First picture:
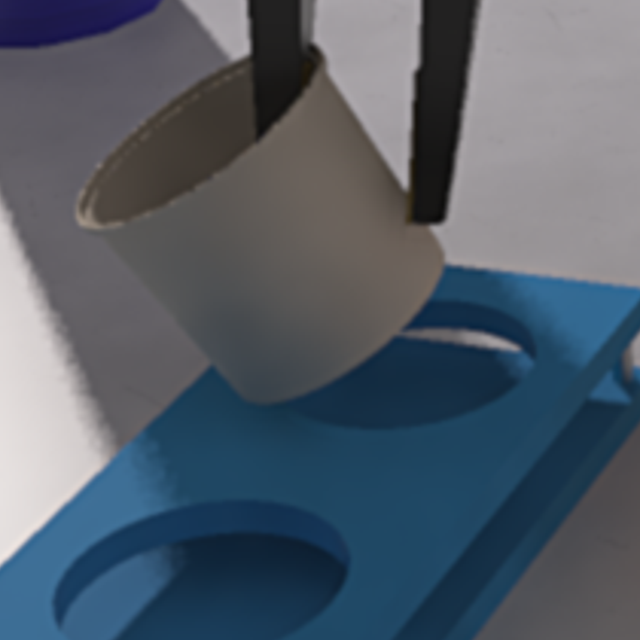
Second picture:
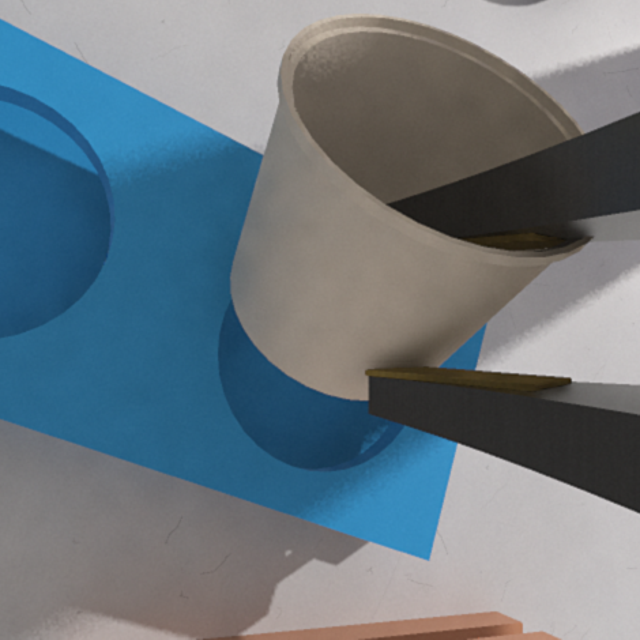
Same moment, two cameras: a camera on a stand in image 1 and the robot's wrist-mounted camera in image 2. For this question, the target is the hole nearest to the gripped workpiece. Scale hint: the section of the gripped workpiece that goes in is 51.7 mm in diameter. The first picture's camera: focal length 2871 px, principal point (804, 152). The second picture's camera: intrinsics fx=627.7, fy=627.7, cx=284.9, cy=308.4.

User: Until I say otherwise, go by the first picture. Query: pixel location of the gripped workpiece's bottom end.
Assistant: (340, 318)
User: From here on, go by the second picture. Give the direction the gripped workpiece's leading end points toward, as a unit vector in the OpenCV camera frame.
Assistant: [-0.29, 0.57, 0.77]
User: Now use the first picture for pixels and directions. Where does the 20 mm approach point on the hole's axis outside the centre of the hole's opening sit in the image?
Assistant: (394, 278)
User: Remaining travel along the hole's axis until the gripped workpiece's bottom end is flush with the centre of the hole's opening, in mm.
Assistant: 12.4 mm
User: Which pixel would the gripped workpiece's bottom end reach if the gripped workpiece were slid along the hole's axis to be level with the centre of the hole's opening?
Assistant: (347, 369)
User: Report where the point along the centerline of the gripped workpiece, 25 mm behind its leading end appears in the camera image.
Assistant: (271, 227)
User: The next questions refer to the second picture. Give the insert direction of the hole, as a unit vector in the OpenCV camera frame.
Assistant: [-0.37, 0.15, 0.92]
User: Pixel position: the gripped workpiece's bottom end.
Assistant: (341, 298)
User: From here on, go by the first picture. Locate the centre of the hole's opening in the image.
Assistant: (406, 362)
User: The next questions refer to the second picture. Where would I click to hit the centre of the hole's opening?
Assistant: (326, 356)
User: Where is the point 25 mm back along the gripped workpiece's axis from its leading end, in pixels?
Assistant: (387, 224)
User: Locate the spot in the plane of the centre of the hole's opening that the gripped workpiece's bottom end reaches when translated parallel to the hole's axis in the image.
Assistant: (318, 306)
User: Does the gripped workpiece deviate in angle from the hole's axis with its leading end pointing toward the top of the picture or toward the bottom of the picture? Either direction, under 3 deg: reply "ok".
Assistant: down
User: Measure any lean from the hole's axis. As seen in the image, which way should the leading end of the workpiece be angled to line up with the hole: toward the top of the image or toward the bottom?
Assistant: top
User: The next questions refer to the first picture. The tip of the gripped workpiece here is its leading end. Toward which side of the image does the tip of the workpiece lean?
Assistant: Right
